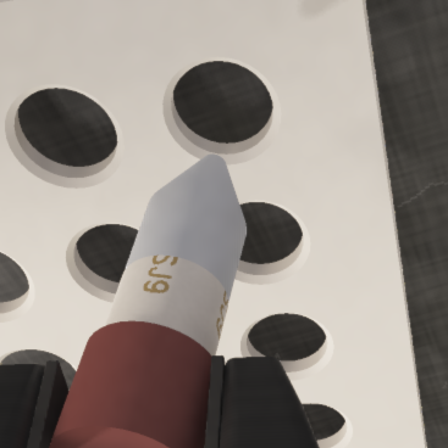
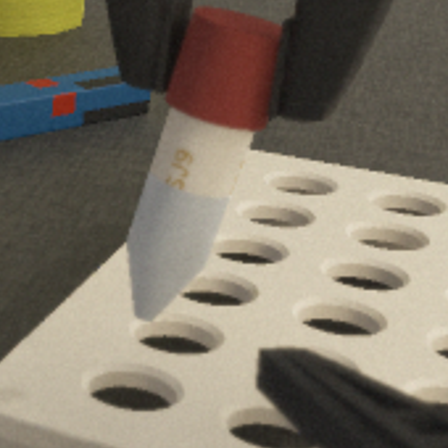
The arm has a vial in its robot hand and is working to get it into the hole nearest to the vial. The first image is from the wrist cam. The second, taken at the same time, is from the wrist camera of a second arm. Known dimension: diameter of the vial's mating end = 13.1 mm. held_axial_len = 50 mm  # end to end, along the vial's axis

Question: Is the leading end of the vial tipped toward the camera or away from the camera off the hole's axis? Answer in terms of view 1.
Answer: toward

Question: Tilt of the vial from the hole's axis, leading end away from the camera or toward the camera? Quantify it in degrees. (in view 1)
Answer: toward, 8°

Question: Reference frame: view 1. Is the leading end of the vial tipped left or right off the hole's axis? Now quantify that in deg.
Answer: right, 7°

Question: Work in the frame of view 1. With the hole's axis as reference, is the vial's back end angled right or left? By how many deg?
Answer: left, 7°
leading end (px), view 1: (214, 163)
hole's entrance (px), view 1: (222, 113)
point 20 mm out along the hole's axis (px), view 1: (214, 192)
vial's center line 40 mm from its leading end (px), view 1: (145, 393)
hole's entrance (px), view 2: (132, 385)
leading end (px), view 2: (143, 316)
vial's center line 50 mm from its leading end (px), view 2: (245, 25)
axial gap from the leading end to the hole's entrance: 13 mm
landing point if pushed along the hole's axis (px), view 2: (134, 386)
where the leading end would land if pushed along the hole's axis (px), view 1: (219, 113)

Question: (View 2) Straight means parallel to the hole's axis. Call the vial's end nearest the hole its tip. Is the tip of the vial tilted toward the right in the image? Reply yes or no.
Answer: no

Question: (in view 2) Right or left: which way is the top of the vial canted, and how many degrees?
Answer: Right, 11 degrees
